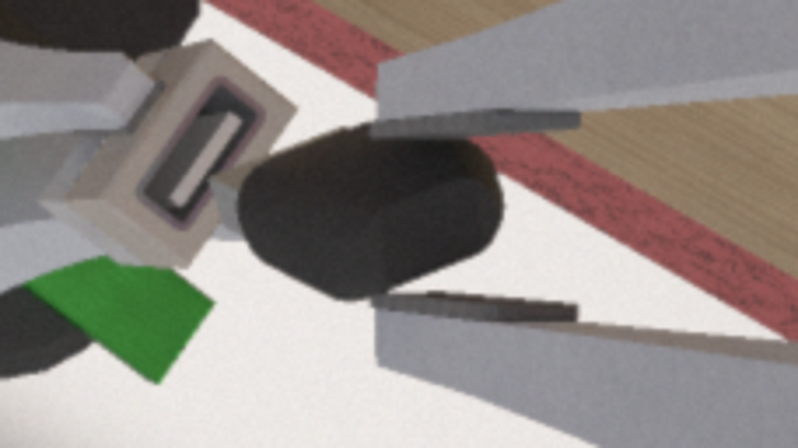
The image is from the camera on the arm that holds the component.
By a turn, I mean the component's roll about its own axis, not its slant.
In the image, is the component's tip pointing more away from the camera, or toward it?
away
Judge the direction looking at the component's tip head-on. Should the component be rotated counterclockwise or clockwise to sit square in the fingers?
counterclockwise
